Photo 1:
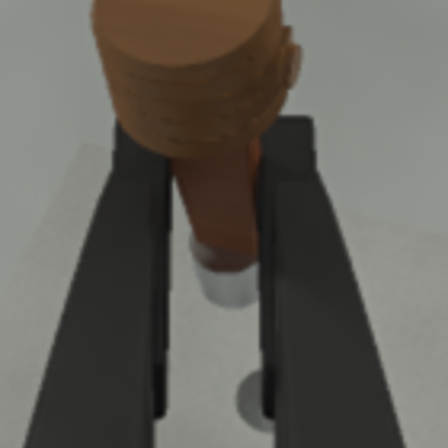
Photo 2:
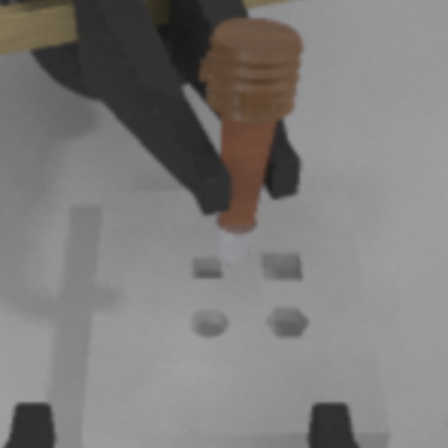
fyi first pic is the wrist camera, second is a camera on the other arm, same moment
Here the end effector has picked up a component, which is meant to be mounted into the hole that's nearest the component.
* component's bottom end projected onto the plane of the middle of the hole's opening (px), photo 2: [230, 323]
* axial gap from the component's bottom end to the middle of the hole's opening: 24.4 mm
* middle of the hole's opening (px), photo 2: [208, 322]
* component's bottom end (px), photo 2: [233, 252]

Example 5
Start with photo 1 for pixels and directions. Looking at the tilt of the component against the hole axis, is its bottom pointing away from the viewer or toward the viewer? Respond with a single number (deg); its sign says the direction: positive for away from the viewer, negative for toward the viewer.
+6

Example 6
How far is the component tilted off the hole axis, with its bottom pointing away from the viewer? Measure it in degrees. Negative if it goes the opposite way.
+6
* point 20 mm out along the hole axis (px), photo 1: [276, 312]
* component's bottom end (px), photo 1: [235, 276]
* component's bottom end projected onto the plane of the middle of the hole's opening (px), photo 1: [233, 385]
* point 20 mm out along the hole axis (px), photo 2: [209, 265]
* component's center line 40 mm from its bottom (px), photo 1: [197, 70]
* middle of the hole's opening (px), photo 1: [272, 400]

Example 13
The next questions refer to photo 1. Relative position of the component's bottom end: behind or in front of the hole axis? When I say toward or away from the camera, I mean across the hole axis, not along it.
behind

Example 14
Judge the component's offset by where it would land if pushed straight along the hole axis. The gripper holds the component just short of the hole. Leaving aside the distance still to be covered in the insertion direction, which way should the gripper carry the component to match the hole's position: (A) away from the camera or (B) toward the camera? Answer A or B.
B
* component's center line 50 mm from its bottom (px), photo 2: [257, 42]
